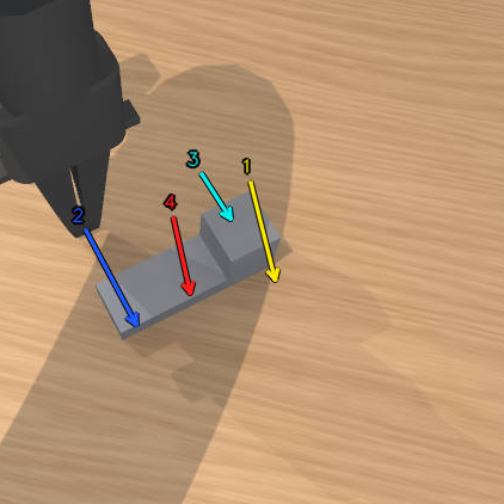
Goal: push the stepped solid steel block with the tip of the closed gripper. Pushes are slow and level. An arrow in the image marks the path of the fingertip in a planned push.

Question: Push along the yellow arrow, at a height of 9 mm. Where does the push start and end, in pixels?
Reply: From (250, 182) to (275, 280)

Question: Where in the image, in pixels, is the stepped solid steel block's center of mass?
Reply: (204, 260)

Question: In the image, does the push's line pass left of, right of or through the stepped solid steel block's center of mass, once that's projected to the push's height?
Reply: Right of it

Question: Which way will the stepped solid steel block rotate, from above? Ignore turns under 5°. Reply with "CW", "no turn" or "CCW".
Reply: CW
